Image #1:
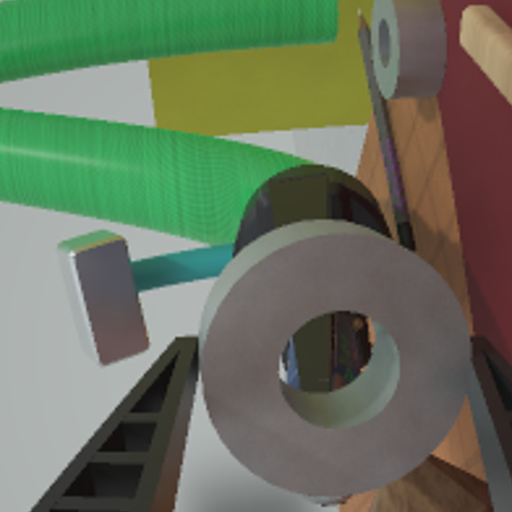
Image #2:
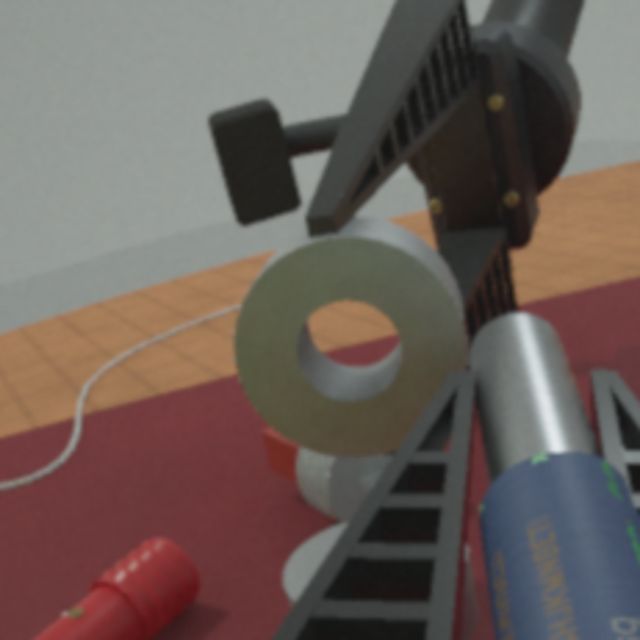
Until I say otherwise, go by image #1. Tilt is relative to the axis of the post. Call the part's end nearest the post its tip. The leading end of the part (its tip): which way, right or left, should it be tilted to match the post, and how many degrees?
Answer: Right, 9°
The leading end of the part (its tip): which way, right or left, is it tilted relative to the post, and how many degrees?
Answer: Left, 9°
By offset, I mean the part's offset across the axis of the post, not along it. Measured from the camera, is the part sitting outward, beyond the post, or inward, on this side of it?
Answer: Inward
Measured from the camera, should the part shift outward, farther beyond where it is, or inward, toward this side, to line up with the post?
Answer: Outward
